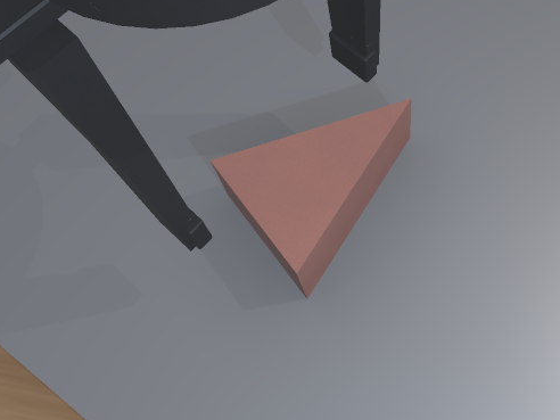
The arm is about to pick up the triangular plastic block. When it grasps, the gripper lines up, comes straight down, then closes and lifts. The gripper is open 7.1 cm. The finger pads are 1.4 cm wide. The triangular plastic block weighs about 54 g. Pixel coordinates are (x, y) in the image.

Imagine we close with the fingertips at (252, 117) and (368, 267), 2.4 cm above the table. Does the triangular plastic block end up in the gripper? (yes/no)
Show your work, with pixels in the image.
Way in: clear.
The fingers overlap it by 1.0 cm from their tips.
Width at the pads: 4.0 cm
Once gripped, the pads press on it about 20° from head-on.
Weight: about 54 g
Center of mass: (312, 192), 0.2 cm horizontally from the middle of where it's gripped
The pads can hold that.
Answer: yes
